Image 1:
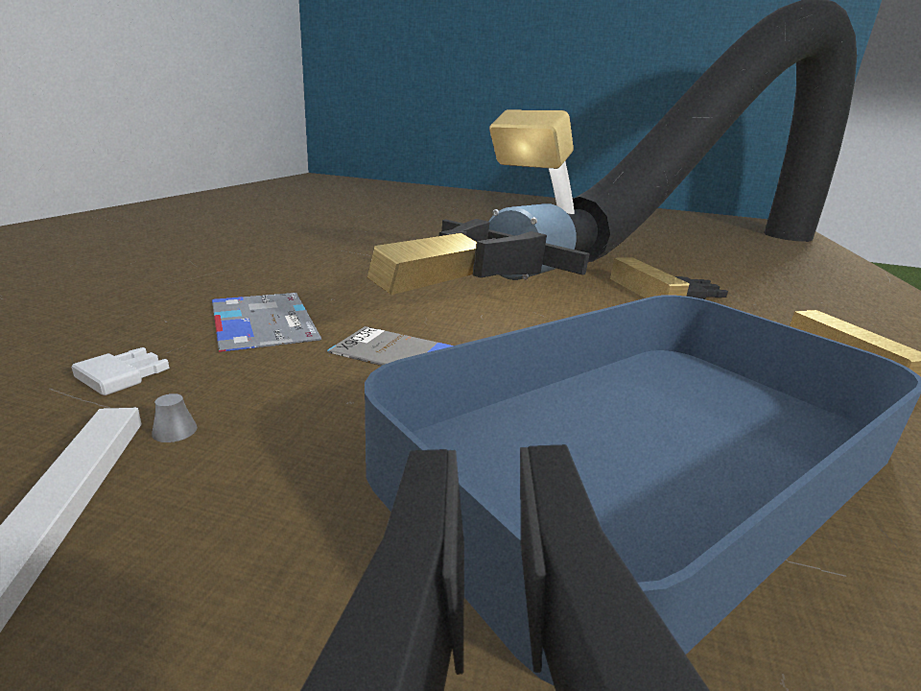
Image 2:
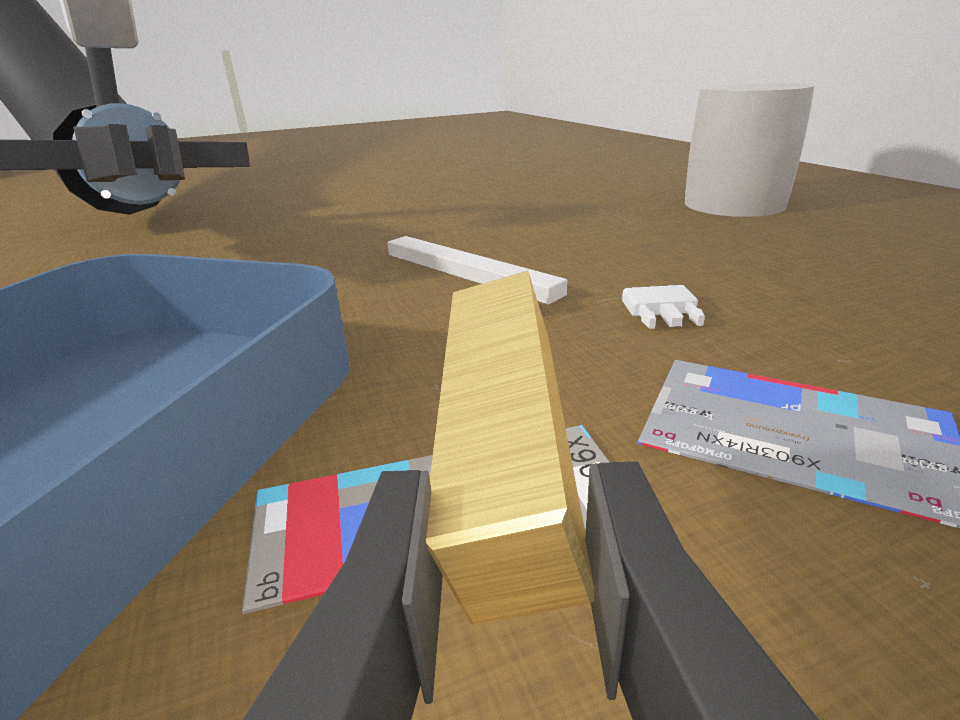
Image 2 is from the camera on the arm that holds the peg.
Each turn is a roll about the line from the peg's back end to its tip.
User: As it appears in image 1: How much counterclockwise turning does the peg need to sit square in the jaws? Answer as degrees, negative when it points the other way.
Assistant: 15

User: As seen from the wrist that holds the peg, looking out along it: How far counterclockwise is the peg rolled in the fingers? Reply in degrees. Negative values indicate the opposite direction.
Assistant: 15

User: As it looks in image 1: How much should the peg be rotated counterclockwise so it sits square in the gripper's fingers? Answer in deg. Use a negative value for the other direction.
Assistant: 15

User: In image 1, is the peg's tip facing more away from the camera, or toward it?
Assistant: toward

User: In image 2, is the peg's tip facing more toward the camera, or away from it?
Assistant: away

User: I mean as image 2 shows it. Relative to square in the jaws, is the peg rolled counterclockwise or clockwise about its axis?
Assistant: counterclockwise
